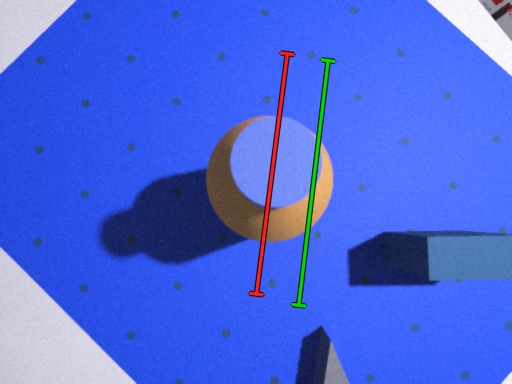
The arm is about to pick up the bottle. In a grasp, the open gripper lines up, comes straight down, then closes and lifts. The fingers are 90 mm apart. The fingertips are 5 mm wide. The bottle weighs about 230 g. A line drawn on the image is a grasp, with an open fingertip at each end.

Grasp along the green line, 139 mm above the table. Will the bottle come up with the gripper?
No.
